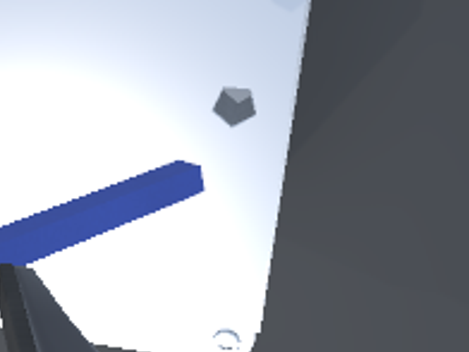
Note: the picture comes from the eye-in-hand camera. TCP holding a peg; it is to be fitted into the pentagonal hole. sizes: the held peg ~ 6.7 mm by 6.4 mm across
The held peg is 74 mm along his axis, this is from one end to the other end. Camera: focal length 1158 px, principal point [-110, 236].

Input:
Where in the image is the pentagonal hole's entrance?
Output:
[234, 106]
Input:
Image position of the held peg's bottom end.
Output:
[187, 179]
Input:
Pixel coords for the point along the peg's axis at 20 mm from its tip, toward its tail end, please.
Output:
[111, 209]
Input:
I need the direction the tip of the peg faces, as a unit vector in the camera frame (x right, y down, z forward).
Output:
[0.73, -0.26, 0.63]
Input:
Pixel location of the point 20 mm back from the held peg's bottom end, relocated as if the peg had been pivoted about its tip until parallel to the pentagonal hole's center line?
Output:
[173, 222]
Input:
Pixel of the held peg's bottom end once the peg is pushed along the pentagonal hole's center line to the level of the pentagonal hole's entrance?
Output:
[210, 109]
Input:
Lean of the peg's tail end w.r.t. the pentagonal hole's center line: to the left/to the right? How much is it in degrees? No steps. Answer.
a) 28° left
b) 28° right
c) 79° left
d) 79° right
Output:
a
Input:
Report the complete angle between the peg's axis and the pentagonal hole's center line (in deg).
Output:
28°
